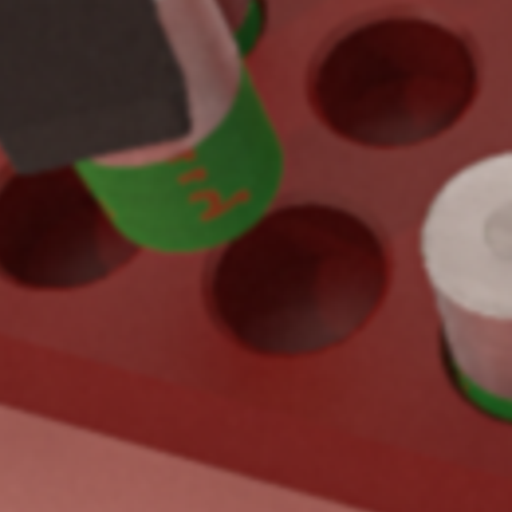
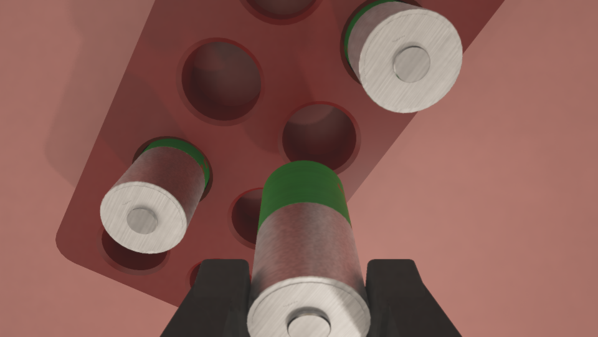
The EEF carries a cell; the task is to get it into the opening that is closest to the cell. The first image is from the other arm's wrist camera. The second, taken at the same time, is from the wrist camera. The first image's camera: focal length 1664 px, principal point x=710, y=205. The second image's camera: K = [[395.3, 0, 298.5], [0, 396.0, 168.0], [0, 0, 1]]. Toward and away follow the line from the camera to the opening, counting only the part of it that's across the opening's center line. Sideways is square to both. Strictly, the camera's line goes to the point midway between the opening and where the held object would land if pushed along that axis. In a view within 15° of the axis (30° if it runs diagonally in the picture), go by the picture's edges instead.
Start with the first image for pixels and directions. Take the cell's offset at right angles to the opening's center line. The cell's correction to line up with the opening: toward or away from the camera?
Toward
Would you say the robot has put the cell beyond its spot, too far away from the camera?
Yes
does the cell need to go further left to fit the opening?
no
